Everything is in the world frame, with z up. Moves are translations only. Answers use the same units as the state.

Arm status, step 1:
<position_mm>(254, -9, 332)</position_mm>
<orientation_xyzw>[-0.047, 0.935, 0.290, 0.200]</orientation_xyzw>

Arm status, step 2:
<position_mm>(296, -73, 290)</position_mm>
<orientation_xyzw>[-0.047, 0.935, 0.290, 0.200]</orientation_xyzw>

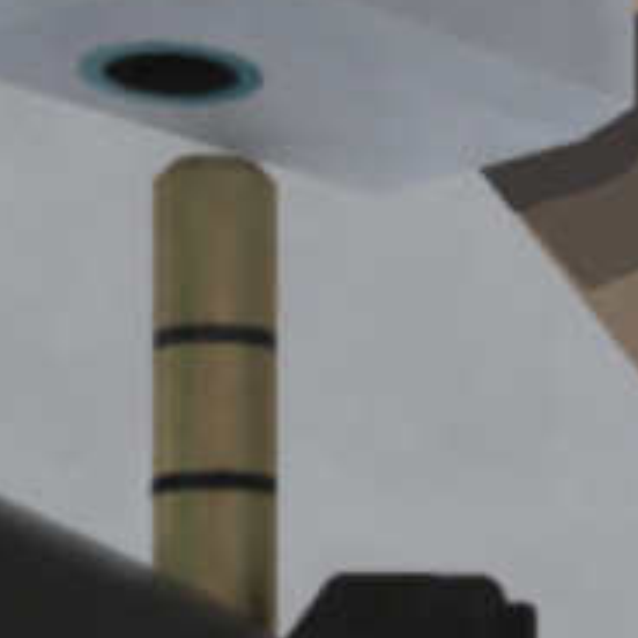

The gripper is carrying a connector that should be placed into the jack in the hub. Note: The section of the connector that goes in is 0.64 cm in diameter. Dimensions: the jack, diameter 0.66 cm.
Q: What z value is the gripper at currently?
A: 290 mm
